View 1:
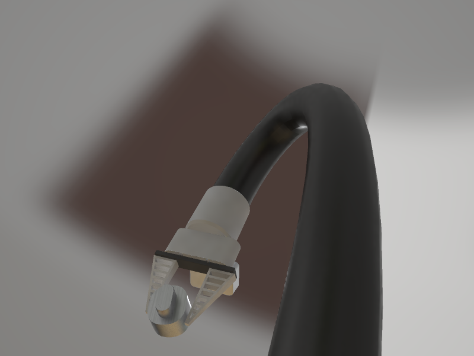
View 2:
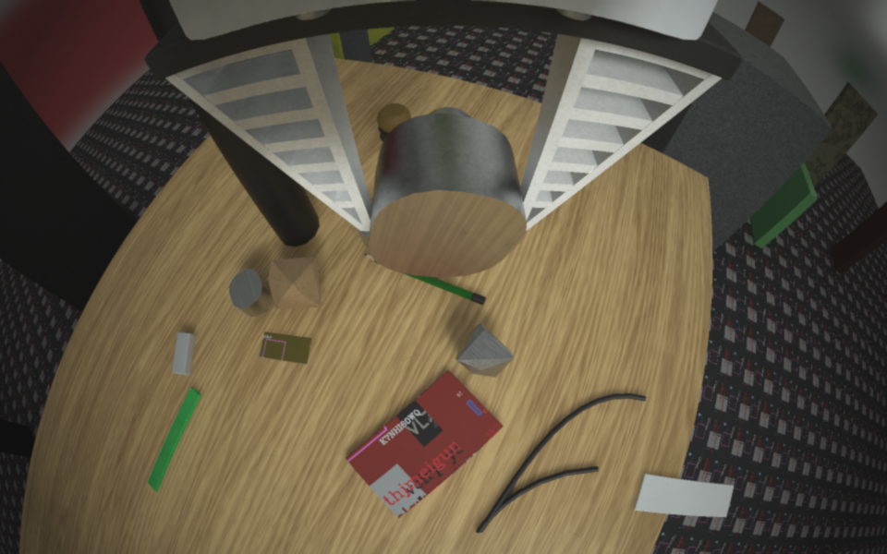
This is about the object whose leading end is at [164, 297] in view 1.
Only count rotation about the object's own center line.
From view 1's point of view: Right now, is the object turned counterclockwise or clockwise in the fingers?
Counterclockwise
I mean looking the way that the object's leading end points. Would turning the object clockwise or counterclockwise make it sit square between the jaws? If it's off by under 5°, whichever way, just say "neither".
Counterclockwise
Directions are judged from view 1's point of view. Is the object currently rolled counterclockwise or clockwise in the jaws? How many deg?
17° counterclockwise
